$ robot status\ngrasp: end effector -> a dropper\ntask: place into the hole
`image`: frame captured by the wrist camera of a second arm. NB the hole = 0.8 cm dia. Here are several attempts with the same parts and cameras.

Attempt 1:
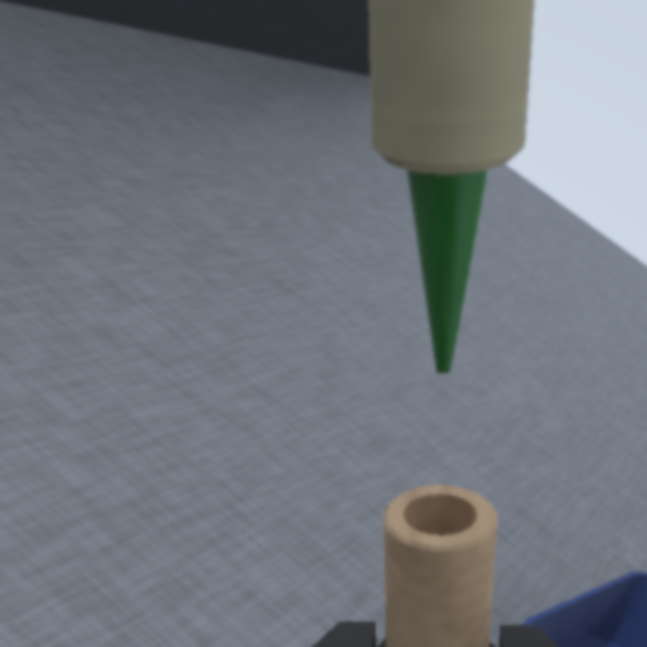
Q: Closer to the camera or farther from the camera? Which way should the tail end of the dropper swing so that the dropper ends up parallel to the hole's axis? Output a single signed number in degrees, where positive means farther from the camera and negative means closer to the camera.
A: 0

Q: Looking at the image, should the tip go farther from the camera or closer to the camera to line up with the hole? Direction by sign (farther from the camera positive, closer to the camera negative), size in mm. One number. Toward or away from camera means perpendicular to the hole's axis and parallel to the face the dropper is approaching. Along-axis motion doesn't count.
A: 0.0

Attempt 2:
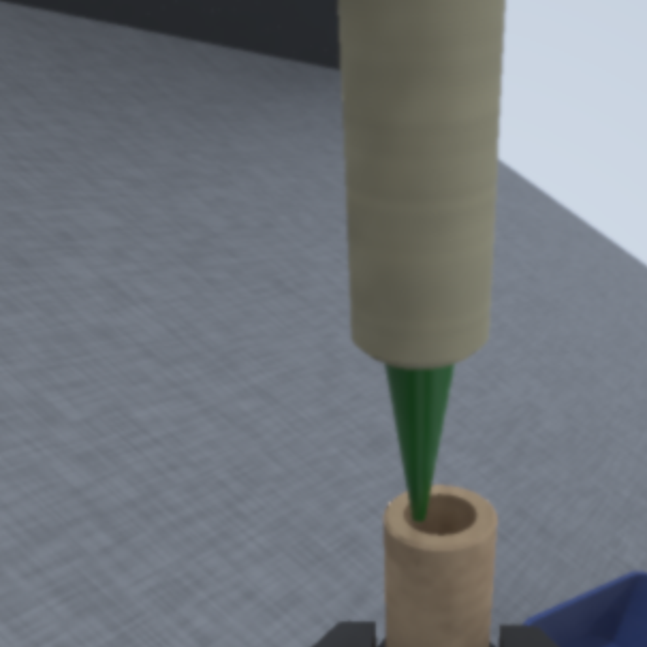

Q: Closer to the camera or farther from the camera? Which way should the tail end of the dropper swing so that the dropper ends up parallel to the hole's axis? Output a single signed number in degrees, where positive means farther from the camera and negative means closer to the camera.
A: 0

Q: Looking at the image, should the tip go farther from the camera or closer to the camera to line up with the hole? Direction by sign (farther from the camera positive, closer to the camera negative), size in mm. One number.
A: 1.1

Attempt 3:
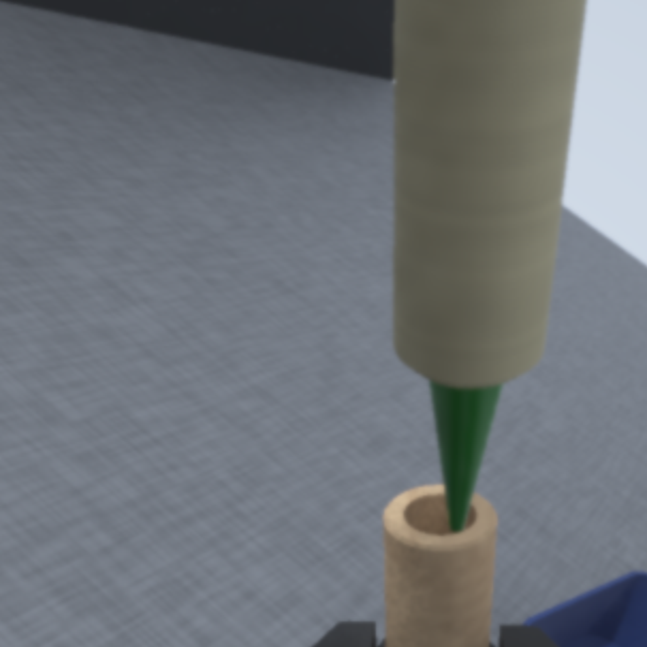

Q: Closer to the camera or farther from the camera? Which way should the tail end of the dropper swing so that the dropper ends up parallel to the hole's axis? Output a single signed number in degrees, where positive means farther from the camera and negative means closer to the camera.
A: 6

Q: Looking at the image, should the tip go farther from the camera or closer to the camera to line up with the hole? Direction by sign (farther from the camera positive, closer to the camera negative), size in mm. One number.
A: 6.4

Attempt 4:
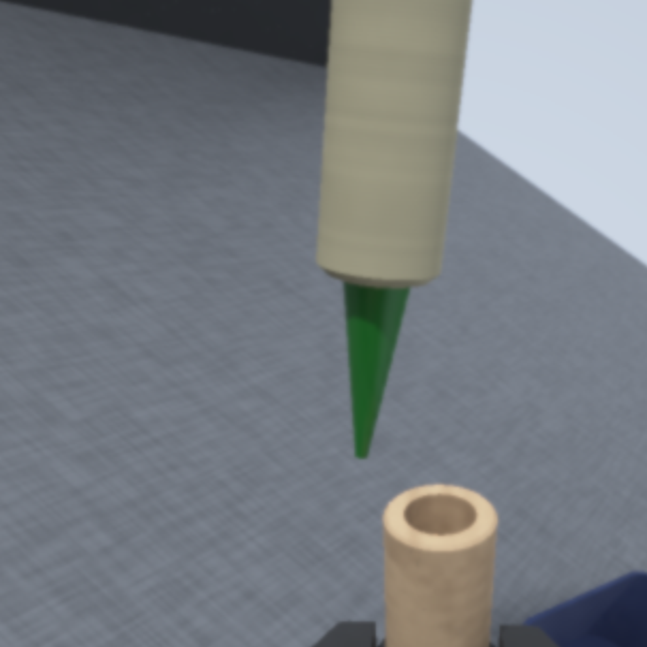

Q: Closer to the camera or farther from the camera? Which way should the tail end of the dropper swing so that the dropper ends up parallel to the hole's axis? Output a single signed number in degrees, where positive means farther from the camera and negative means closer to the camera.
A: -10

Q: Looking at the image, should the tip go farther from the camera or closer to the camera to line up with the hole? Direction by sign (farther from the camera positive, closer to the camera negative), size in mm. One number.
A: -8.1

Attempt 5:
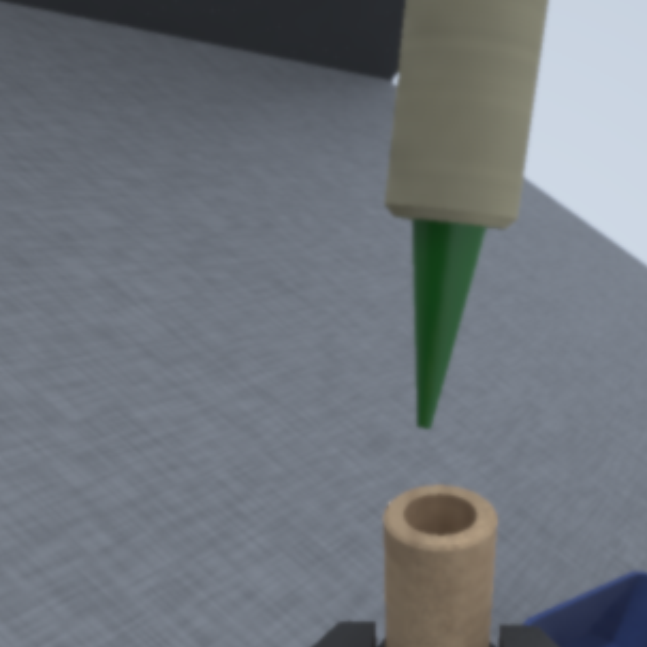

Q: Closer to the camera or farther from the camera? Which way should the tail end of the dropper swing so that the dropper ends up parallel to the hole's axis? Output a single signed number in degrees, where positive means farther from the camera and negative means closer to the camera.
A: -20

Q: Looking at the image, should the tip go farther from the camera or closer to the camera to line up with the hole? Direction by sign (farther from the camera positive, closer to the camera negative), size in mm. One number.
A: -1.6

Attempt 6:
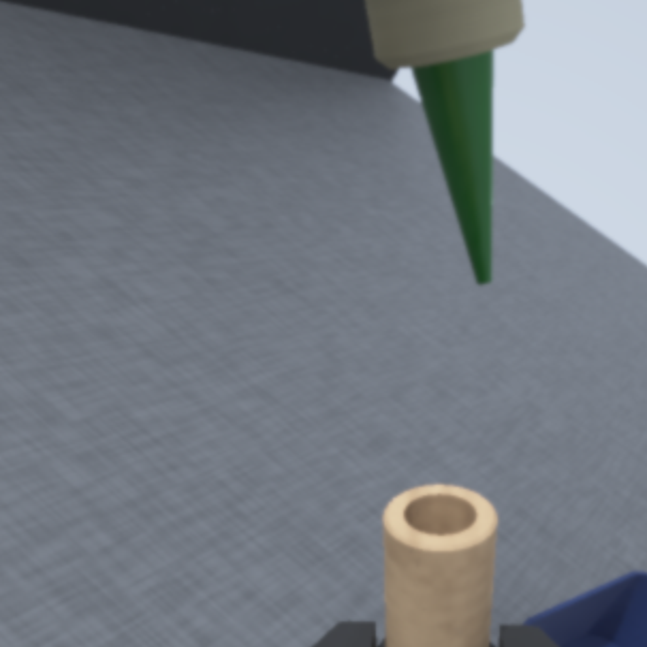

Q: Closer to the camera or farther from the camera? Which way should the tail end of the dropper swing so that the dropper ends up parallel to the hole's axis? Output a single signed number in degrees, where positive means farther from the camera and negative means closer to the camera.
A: -5

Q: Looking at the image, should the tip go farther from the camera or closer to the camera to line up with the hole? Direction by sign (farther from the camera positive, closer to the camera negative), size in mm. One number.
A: -4.7

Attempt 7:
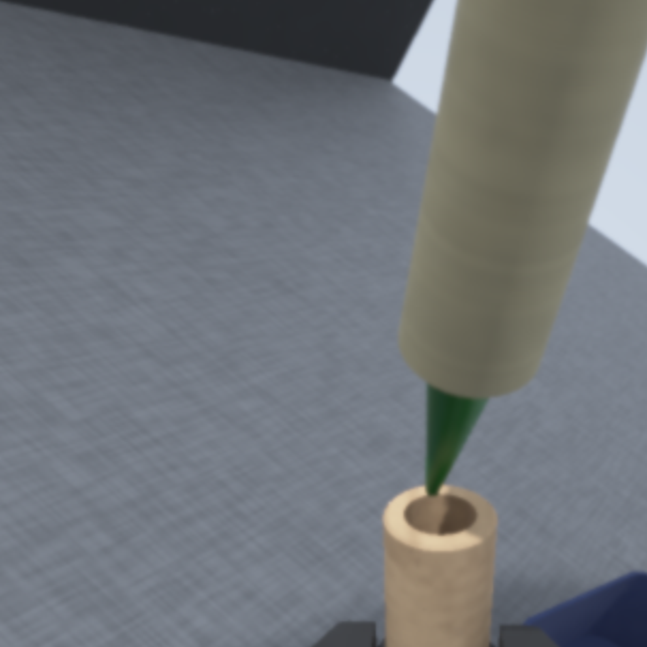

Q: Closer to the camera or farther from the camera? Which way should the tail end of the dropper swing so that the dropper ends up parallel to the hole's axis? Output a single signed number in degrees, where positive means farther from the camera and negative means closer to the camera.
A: 18

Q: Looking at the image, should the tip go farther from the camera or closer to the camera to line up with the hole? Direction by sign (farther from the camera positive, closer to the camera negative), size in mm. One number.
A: -0.9

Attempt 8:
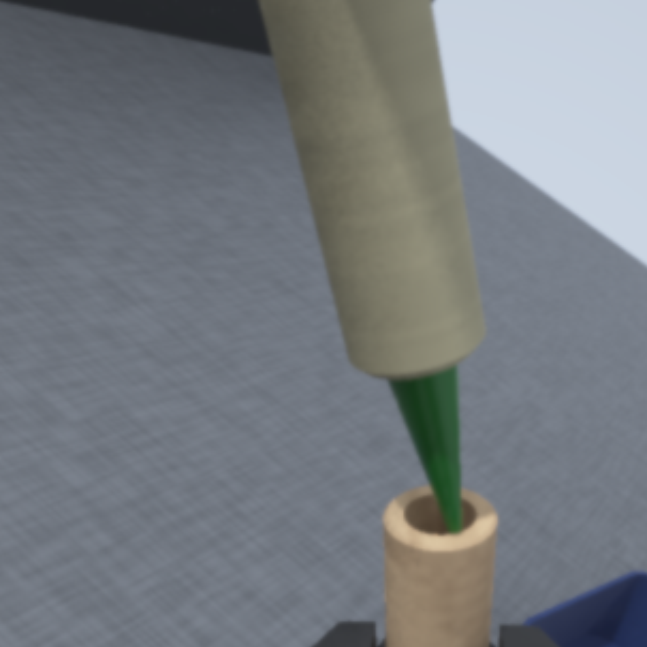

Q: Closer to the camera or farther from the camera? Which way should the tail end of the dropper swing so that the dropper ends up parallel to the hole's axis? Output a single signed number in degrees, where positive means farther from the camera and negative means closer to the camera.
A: -2

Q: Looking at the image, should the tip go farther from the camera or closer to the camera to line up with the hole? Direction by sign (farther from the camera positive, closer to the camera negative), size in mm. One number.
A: 3.4
